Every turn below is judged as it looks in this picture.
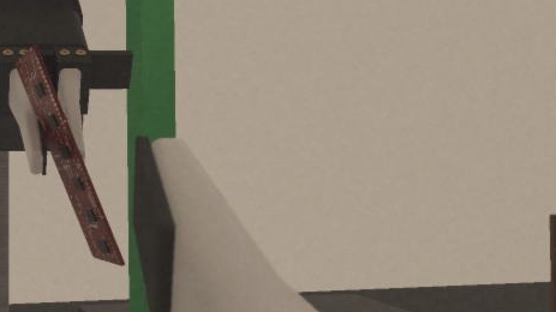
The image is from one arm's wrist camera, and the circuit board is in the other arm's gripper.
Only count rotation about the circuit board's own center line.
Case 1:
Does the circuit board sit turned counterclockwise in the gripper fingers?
Yes
